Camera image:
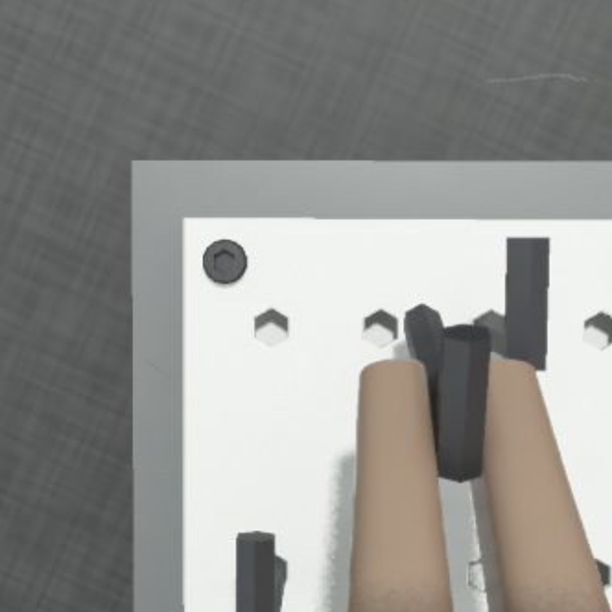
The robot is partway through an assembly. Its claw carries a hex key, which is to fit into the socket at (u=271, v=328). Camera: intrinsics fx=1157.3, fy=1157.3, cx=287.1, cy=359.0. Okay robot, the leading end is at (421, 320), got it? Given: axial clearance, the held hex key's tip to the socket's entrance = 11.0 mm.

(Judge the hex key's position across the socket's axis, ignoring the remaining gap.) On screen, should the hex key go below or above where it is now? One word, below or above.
below
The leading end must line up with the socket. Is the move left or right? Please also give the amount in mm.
left, 18.4 mm
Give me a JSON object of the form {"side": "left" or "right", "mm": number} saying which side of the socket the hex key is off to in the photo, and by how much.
{"side": "right", "mm": 18.4}
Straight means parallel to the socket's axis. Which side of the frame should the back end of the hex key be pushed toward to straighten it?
Left
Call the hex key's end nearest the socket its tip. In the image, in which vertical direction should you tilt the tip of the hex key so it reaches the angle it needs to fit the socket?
Down
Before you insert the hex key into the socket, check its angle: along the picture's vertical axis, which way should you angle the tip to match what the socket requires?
Down
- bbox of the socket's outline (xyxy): [254, 309, 288, 346]
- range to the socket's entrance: 14.9 cm
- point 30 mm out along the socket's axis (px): (254, 346)
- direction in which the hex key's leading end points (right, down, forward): [0.00, -0.39, 0.92]
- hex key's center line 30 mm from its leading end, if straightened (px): (444, 339)
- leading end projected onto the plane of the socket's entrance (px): (414, 315)
